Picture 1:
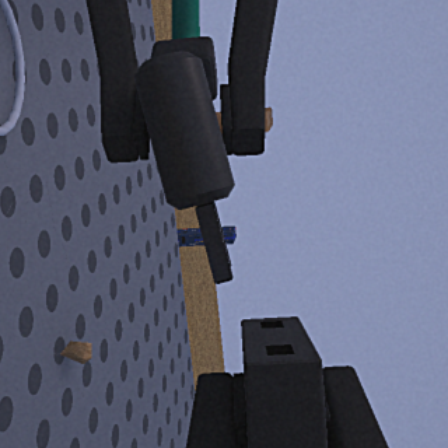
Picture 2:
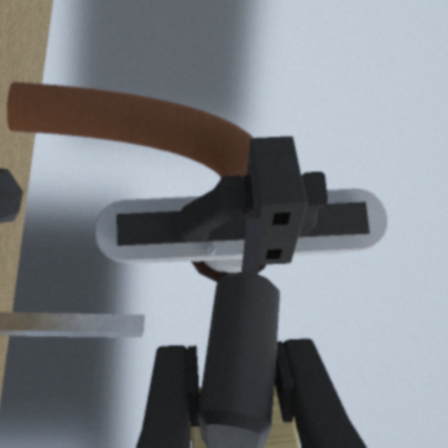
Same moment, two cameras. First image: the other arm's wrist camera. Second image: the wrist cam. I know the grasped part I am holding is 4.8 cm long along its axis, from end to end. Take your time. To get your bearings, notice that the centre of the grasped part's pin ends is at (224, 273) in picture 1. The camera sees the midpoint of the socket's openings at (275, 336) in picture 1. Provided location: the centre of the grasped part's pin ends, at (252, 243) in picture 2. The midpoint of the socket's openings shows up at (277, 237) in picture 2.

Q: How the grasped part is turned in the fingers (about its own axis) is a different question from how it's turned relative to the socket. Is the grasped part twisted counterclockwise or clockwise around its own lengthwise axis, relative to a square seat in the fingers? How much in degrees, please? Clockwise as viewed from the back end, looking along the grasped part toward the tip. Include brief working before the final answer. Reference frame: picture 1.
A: Across its tip, its midline runs from (215, 276) to (232, 271)
Square in the fingers, that would run from (215, 276) to (232, 271)
So it's rolled about 0°
=> 0°
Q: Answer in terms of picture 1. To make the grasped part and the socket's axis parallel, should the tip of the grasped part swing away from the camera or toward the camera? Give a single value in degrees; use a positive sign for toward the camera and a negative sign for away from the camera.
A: 1
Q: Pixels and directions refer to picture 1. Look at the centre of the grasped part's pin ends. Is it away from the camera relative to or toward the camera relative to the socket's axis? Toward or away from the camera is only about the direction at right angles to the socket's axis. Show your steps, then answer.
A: Picture 1: tip at (224, 273), socket at (275, 336)
Picture 2: tip at (252, 243), socket at (277, 237)
Let g be the gap along the axis, d the offset away from picture 1's camera, and s the offset to the right in picture 1
s ≈ -10.1 mm
In picture 1 it looks 14.0 mm out along the axis: 0.98 g + 0.22 d + 0.01 s = 14.0
In picture 2 it looks 0.7 mm out along the axis: 0.88 g - 0.46 d + 0.09 s = 0.7
Solving: g = 10.6 mm, d = 16.8 mm
=> Away
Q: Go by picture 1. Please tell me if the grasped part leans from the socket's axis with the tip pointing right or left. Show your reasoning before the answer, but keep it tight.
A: Tip at (224, 273)
30 mm back along its center line: (190, 147)
If it were straight, that would be at (217, 143)
The difference has a component of 26.5 px left
At about 4.3 px/mm, that's 26.5 / 4.3 = 6.2 mm
Its back end leans asin(6.2 / 30) = 12° that way, so its tip points right
=> Right
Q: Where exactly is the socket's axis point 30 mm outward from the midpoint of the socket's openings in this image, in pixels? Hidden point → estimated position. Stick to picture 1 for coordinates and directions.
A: (266, 185)
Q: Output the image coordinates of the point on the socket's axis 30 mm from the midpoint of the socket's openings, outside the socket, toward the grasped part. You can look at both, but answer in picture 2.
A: (293, 335)
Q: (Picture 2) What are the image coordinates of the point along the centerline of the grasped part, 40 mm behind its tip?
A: (236, 402)
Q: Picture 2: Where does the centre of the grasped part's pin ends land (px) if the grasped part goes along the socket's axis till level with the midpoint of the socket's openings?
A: (248, 209)
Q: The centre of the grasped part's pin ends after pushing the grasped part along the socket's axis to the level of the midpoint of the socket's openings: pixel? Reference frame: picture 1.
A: (226, 321)
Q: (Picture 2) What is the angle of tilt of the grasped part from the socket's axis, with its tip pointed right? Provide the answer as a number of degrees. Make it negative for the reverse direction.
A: 12
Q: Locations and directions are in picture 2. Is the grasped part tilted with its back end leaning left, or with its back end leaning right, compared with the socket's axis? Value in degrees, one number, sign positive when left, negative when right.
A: 12
